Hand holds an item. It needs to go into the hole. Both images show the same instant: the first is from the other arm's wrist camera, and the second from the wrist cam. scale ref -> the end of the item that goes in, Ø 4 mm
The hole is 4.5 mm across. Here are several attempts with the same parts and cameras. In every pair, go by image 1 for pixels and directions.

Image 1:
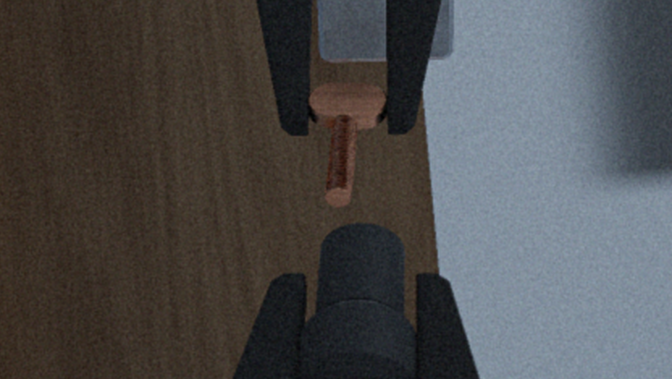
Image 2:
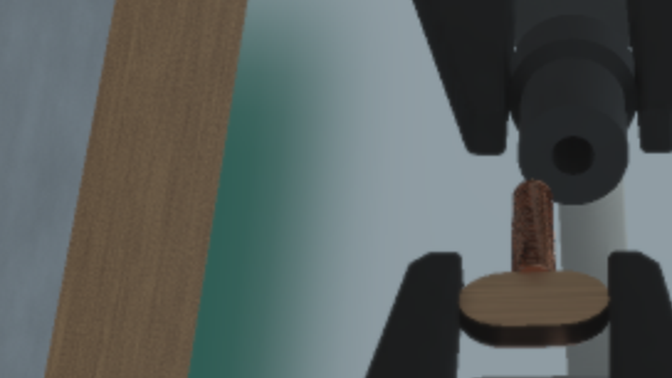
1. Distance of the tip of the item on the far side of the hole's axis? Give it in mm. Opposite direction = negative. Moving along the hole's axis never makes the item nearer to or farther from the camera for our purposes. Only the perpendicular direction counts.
1
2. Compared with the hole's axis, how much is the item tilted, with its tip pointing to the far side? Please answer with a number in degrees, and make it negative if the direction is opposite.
0
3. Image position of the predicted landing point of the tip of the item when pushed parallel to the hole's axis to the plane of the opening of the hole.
(333, 257)

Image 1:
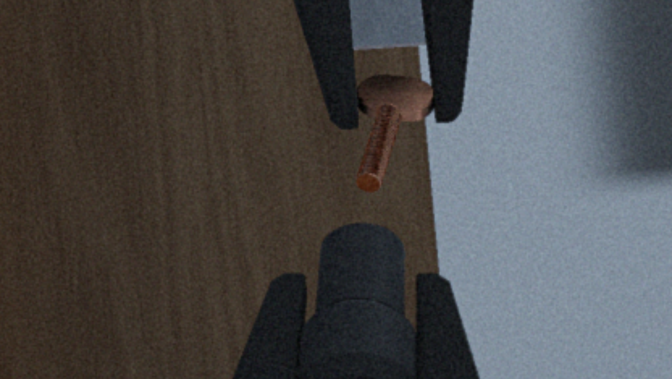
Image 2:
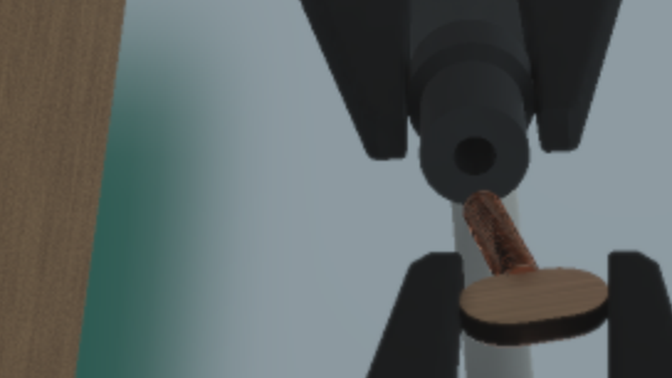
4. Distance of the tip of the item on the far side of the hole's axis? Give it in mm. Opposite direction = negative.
1
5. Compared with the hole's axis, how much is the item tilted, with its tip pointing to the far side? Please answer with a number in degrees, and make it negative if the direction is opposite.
-1
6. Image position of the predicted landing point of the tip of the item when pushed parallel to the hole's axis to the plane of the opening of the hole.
(365, 257)

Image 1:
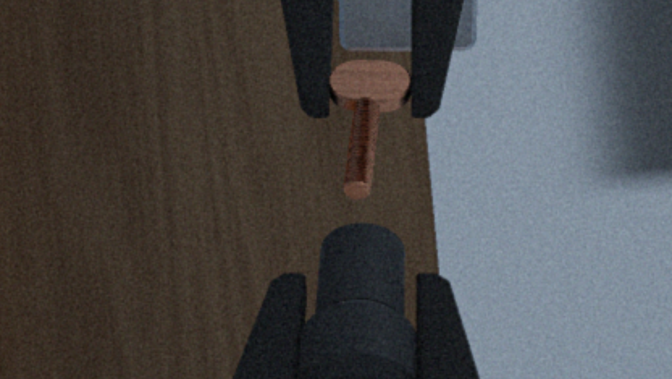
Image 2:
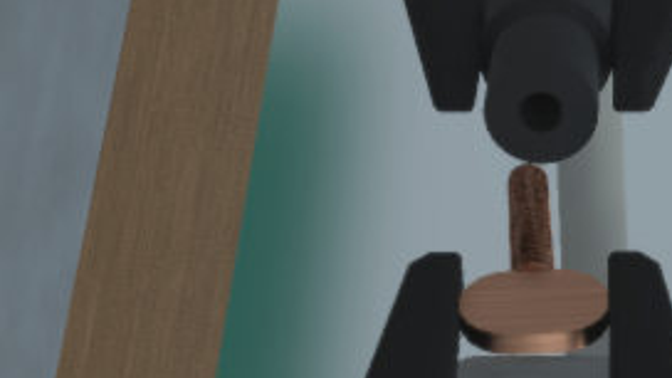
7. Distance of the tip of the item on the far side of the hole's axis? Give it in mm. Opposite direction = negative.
-3
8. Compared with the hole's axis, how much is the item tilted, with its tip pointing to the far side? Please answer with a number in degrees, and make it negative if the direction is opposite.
6
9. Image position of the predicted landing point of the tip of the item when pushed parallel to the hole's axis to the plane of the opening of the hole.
(354, 235)

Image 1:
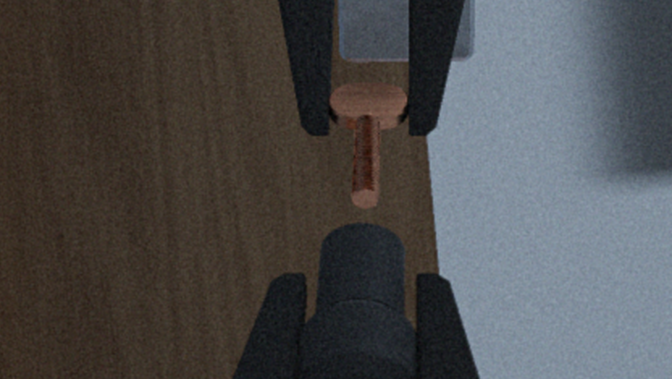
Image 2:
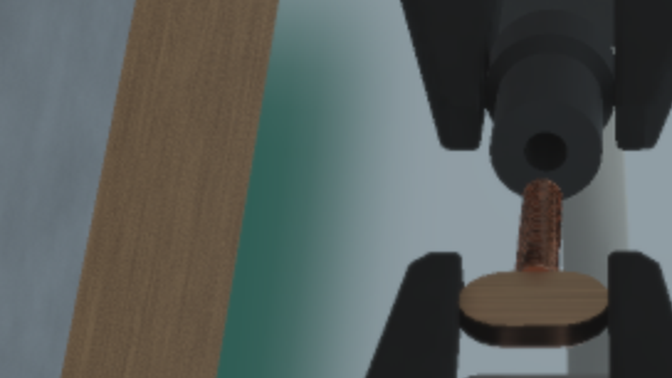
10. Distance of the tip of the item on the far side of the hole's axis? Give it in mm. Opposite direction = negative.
0
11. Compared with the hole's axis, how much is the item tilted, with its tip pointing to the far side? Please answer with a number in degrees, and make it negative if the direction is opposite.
0
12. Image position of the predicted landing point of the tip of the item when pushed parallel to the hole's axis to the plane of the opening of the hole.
(362, 252)

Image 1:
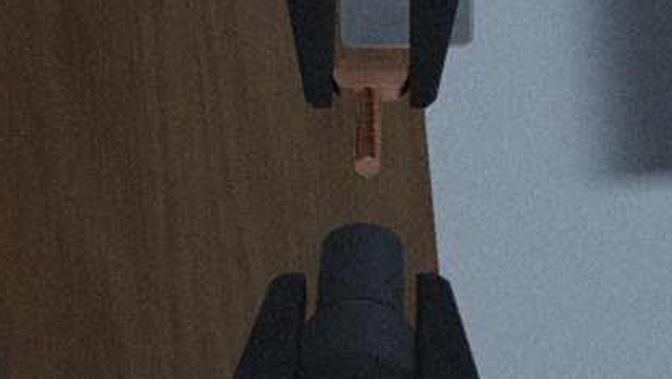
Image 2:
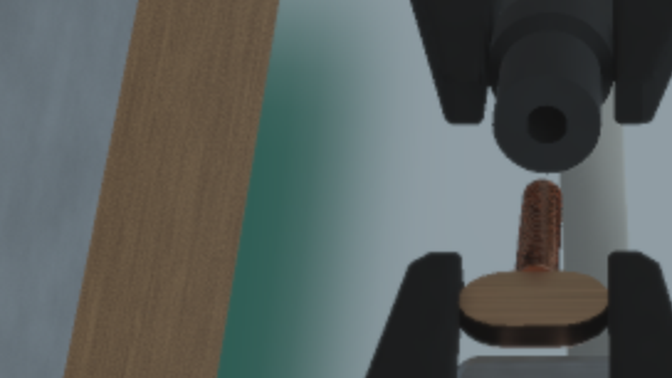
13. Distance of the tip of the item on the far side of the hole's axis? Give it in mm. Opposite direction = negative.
0
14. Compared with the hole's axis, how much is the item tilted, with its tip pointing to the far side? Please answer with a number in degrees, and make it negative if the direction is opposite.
0
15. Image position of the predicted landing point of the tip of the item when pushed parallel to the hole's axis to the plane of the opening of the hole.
(363, 252)
